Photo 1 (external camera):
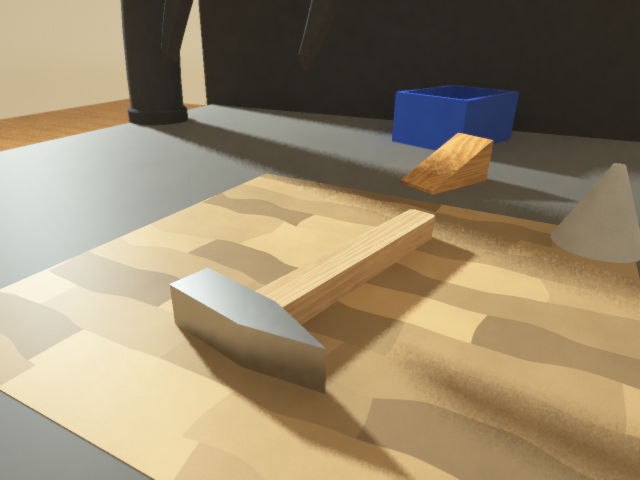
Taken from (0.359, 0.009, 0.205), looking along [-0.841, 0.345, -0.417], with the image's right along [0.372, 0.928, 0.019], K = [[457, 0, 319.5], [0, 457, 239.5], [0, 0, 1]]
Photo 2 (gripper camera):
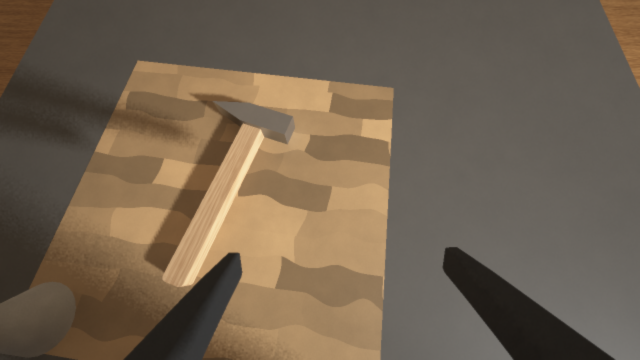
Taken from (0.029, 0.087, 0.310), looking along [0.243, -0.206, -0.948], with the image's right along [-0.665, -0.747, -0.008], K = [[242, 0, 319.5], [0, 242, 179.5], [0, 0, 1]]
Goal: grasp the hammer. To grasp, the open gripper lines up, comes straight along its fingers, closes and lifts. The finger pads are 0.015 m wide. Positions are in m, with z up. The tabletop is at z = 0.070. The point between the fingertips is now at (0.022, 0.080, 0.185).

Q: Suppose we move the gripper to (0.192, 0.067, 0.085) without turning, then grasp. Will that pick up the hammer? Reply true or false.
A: false

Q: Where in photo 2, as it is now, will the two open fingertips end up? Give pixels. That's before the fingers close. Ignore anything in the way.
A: (186, 127) and (280, 125)

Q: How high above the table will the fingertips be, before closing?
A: 0.015 m

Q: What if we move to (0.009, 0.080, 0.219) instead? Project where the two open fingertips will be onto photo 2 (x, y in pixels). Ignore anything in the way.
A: (232, 294) and (520, 287)

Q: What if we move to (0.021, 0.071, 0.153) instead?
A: (271, 254) and (430, 250)

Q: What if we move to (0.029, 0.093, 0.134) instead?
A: (243, 268) and (388, 265)

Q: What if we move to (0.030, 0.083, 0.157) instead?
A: (243, 257) and (407, 253)
